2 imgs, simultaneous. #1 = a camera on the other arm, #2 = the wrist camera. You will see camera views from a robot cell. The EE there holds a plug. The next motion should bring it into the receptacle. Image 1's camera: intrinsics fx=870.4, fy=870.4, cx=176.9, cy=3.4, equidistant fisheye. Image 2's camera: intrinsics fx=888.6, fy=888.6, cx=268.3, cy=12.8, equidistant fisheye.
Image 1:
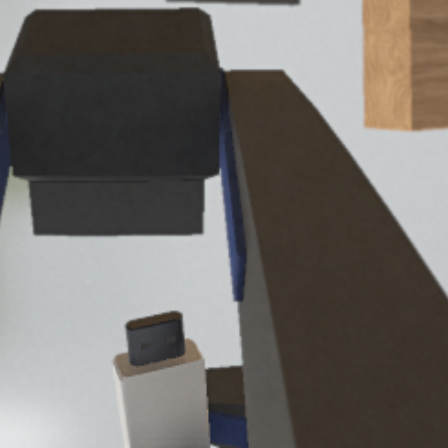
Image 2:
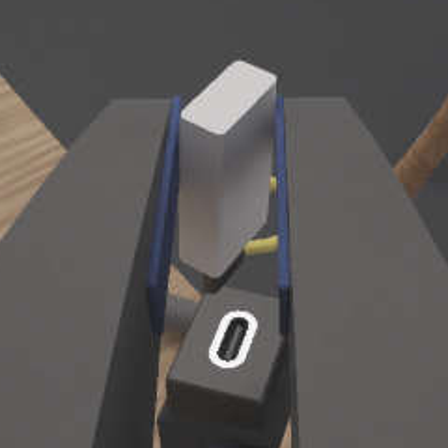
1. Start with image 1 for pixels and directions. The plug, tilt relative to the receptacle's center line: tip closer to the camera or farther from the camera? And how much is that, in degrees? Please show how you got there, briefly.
Tip at (153, 319)
20 mm back along its center line: (164, 421)
If it were straight, that would be at (156, 416)
The difference has a component of 6.0 px closer to the camera
At about 4.66 px/mm, that's 6.0 / 4.66 = 1.3 mm
Its tail end leans asin(1.3 / 20) = 4° that way, so its tip points farther from the camera
Answer: farther, 4°
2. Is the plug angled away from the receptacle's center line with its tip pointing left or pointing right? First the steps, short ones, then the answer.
Tip at (153, 319)
20 mm back along its center line: (164, 421)
If it were straight, that would be at (156, 416)
The difference has a component of 8.2 px right
At about 6.63 px/mm, that's 8.2 / 6.63 = 1.2 mm
Its tail end leans asin(1.2 / 20) = 3° that way, so its tip points left
Answer: left
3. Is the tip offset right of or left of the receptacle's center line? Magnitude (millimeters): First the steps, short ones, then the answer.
Tip at (153, 319), receptacle at (120, 205)
Gap along the axis ≈ 19.2 mm
Pushed straight in, it lands at (151, 204)
Its miss has a component of 31.2 px right
Scale that way ≈ 7.87 px/mm
Offset = 31.2 / 7.87 = 4.0 mm
Answer: right, 4.0 mm
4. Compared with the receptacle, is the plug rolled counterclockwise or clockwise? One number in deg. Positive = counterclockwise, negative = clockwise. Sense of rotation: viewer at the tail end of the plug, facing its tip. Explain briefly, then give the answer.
Across its tip, its midline runs from (125, 325) to (181, 312)
Matched to the receptacle, that would run from (124, 321) to (183, 317)
So it's rolled about 16° clockwise
Answer: -16
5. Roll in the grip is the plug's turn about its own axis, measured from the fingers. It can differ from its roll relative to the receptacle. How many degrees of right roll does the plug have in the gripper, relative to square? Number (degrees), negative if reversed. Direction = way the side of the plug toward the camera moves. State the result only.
31
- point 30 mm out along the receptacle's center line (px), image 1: (127, 374)
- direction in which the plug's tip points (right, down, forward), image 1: [-0.07, -0.96, -0.28]
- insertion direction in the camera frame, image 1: [0.00, -0.94, -0.34]
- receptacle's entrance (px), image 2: (233, 338)
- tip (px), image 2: (222, 273)
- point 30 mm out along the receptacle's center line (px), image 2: (230, 195)
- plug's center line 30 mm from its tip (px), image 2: (229, 106)
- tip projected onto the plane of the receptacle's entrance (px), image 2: (225, 358)
